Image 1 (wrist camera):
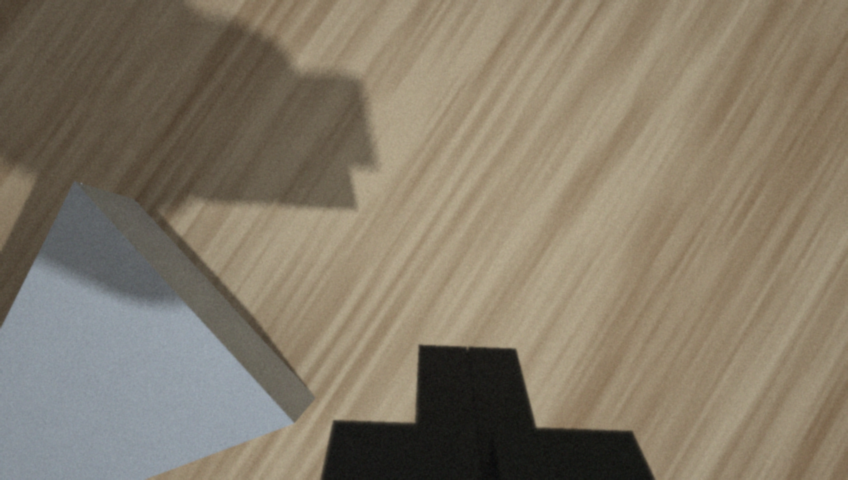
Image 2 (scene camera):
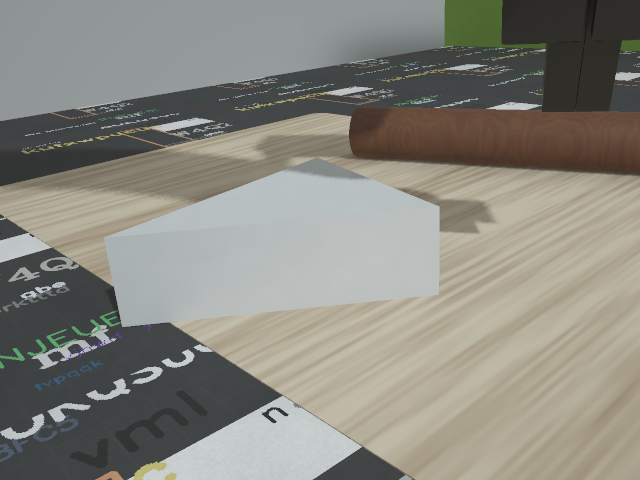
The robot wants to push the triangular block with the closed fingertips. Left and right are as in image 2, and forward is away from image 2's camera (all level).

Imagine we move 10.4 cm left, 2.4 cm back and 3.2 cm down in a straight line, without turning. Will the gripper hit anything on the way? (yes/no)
no
